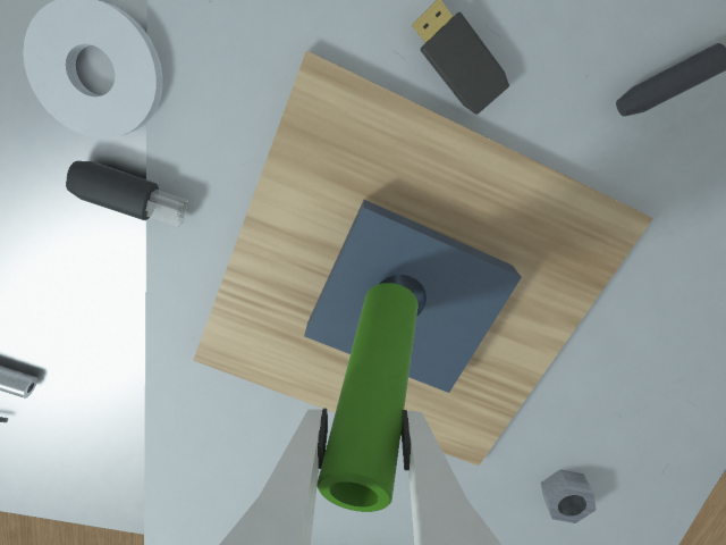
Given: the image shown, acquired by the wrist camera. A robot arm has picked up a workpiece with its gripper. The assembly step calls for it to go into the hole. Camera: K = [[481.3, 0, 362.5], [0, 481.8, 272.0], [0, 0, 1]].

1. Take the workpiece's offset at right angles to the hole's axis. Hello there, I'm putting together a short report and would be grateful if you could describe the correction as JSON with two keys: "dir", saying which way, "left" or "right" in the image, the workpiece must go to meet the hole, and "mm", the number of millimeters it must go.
{"dir": "right", "mm": 4.0}
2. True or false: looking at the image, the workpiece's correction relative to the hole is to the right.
True
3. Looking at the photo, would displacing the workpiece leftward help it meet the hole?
No
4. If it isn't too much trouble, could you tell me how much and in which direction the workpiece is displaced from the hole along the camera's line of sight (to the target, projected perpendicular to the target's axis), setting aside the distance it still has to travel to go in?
1.9 mm toward the camera
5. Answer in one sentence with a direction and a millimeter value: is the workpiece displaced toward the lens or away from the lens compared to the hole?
It is displaced 1.9 mm toward the lens.
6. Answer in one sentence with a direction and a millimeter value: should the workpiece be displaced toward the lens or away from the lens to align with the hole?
It should be displaced 1.9 mm away from the lens.
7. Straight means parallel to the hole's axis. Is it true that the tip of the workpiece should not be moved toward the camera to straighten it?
Yes
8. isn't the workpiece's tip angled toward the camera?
yes
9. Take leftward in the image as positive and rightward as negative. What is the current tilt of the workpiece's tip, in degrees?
-12°
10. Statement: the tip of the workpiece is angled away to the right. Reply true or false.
true
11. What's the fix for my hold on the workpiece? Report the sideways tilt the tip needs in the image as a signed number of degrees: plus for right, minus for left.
-12°
